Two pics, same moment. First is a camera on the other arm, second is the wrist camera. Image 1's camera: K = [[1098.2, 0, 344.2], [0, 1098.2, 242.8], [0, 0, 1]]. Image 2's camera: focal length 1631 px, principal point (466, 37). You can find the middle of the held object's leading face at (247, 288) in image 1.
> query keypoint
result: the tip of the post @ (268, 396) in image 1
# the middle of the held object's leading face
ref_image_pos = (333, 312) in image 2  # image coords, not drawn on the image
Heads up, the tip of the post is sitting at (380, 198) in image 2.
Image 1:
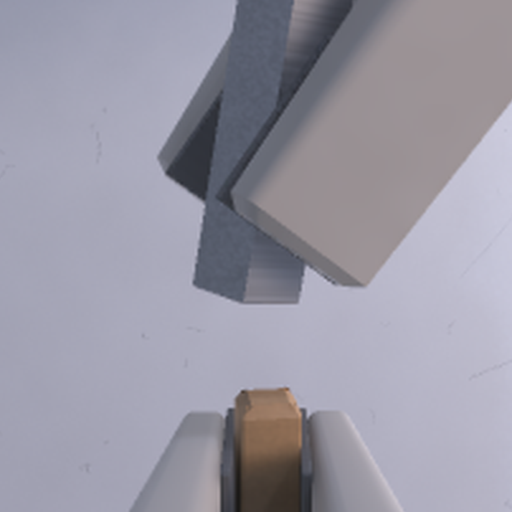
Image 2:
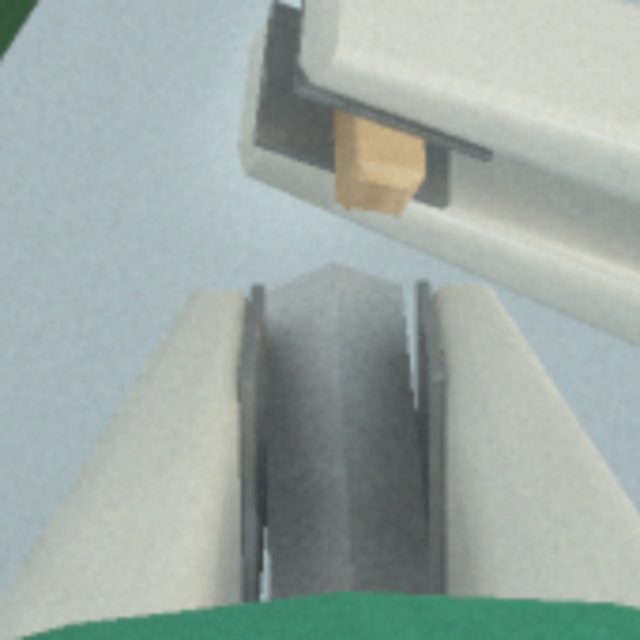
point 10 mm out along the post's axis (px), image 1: (269, 305)
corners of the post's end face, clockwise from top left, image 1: (240, 388), (288, 385), (296, 404), (246, 407)
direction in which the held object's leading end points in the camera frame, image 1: [-0.18, 0.96, 0.21]
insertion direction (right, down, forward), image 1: [-0.03, 0.97, 0.26]
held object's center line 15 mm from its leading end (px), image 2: (343, 468)
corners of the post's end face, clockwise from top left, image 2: (360, 176), (419, 186), (398, 220), (341, 210)
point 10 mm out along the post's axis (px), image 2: (383, 299)
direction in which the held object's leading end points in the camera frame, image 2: [-0.11, -0.64, 0.76]
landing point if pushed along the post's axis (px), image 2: (332, 203)
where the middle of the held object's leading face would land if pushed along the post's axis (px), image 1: (246, 384)
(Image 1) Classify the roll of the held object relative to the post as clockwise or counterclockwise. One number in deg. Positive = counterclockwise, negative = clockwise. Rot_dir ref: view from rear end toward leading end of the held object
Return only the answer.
18
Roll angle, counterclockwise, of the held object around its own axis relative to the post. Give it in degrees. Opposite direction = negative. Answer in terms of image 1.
18
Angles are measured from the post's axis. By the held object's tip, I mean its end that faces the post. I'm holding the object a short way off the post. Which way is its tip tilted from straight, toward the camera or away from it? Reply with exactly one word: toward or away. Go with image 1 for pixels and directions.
toward
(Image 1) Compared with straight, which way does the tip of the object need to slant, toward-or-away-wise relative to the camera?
Away from the camera
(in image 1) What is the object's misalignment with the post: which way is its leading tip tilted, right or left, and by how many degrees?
Left, 9 degrees
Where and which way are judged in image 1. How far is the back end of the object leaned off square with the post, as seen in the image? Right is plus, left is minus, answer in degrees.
9°
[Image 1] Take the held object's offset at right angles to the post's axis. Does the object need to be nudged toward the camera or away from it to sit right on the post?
Toward it
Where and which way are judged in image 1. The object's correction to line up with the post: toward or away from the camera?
Toward
